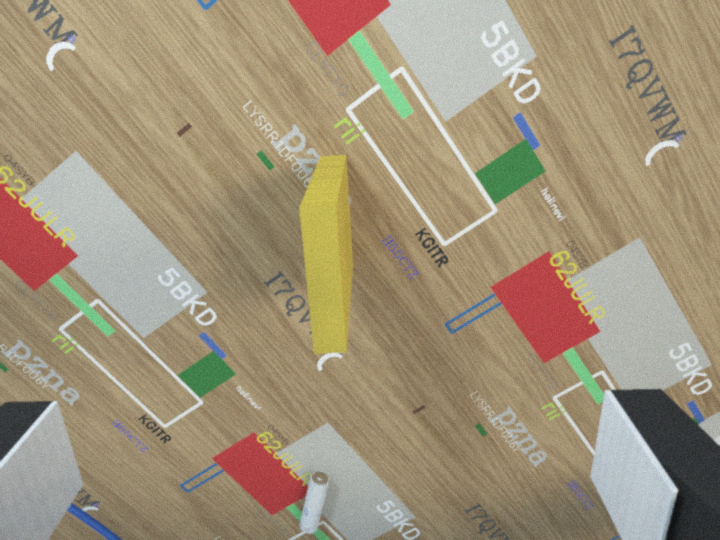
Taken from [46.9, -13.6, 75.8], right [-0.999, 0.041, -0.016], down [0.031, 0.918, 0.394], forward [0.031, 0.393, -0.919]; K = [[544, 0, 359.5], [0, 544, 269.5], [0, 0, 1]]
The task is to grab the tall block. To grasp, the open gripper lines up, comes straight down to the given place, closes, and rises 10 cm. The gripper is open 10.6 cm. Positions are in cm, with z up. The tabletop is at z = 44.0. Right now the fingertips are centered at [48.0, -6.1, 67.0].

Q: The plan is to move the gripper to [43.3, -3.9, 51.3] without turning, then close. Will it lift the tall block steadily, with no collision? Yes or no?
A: No

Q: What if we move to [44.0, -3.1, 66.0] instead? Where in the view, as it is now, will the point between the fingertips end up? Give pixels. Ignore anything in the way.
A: [508, 505]

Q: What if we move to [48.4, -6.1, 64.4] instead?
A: [319, 367]

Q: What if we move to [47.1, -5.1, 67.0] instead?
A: [376, 476]
